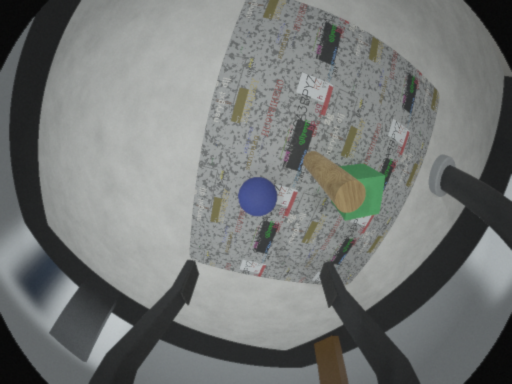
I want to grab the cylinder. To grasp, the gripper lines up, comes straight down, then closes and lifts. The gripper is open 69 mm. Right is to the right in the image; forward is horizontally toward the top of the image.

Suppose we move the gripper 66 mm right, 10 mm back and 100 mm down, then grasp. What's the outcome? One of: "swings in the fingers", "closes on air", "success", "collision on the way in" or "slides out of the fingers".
closes on air
